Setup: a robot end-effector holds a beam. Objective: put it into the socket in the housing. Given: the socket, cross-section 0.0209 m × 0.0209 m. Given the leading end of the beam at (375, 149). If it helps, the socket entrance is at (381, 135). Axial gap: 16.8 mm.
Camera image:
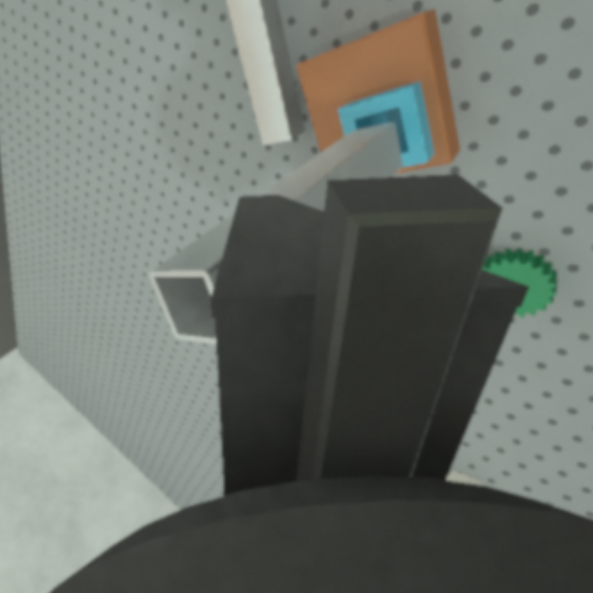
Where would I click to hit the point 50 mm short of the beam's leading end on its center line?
(329, 189)
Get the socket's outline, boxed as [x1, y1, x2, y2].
[354, 106, 409, 161]
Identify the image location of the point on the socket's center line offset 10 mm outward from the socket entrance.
(374, 141)
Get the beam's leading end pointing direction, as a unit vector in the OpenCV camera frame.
[0.60, -0.46, 0.66]
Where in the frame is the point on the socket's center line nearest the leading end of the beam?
(368, 145)
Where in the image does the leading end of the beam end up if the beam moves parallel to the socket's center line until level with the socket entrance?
(387, 138)
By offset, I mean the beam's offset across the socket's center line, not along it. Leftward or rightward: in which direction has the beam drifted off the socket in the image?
Rightward
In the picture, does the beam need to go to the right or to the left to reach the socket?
It needs to go to the left.
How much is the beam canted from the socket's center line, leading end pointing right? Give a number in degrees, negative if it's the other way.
1
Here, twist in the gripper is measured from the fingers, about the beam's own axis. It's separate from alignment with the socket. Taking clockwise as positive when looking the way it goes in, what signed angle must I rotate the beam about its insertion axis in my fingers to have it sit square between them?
20°
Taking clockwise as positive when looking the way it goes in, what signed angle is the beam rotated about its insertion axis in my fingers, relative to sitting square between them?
-20°
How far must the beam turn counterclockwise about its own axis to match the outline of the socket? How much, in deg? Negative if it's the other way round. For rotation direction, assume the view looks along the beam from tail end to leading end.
1
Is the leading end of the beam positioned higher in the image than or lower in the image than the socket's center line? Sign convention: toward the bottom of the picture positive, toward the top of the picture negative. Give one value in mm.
1
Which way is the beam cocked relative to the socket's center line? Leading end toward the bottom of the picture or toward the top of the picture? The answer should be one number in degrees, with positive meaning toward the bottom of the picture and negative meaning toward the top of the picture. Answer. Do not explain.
0
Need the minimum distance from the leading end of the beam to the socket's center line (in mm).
3 mm
